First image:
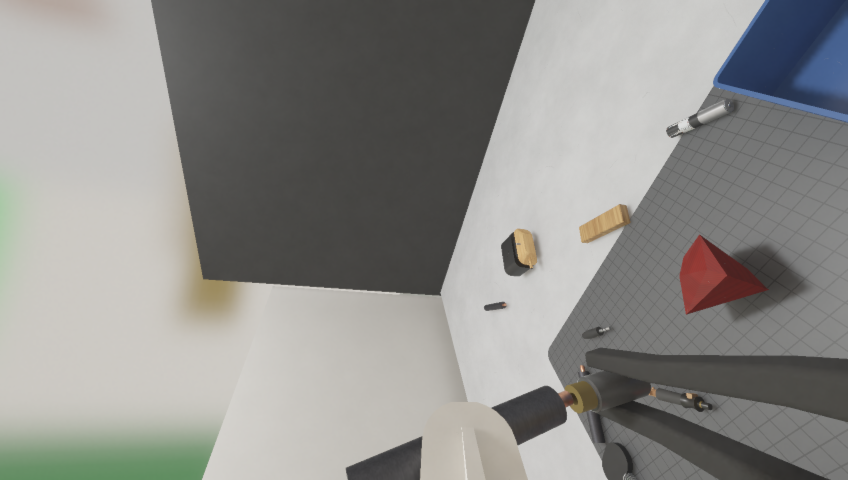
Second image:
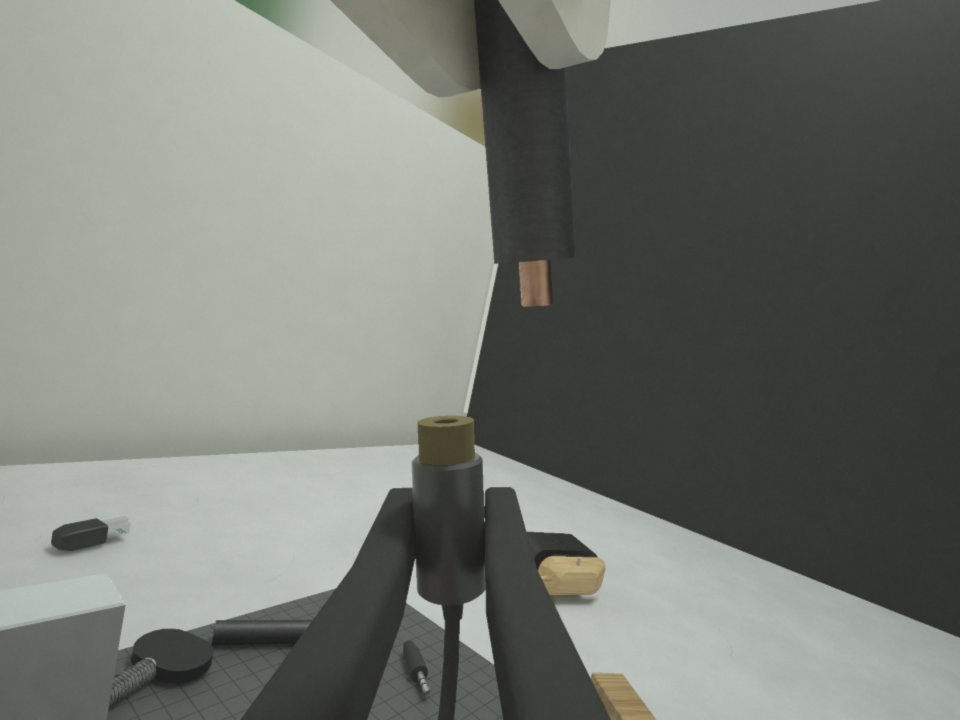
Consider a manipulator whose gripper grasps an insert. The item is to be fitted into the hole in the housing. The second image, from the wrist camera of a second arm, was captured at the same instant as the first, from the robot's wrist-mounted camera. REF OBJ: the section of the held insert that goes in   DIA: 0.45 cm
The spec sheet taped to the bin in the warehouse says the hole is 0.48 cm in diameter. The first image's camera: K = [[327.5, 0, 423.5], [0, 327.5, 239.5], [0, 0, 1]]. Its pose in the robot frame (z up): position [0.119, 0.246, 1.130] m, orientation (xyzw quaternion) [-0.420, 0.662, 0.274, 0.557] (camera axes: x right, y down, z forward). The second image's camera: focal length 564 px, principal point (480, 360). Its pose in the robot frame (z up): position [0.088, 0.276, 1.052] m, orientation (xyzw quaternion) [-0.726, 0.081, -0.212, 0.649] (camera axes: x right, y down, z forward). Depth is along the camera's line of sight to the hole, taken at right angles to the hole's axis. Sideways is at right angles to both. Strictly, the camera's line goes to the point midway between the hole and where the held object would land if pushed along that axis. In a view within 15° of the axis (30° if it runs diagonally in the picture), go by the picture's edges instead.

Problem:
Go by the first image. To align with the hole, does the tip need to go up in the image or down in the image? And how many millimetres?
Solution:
down, 1 mm
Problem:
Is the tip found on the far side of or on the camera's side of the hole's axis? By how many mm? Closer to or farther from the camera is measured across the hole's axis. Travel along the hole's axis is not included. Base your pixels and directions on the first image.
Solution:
camera's side, 32 mm
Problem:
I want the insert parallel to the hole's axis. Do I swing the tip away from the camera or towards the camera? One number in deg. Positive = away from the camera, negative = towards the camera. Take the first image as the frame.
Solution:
-3.3
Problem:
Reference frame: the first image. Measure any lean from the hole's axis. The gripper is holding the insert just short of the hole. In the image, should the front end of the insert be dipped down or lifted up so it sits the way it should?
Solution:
down
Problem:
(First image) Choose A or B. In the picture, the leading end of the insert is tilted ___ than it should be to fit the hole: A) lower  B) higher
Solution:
B
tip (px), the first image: (568, 397)
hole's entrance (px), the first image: (573, 399)
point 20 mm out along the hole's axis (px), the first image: (532, 411)
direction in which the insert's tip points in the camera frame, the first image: [0.92, -0.16, 0.36]
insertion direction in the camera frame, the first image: [0.95, -0.13, 0.27]
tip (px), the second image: (537, 304)
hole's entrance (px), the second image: (445, 420)
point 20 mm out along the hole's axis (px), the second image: (441, 318)
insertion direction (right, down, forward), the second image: [0.03, 1.00, 0.09]
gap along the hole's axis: 22 mm
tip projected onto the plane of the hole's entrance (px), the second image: (540, 454)
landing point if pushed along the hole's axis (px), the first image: (621, 381)
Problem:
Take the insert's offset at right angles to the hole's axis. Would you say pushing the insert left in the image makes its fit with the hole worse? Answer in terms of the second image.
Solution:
No
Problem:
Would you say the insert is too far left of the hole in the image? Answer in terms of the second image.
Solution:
No
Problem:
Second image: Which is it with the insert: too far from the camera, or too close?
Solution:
Too close to the camera, 28 mm.
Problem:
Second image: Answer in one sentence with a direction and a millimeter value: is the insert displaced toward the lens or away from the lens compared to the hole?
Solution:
It is displaced 28 mm toward the lens.
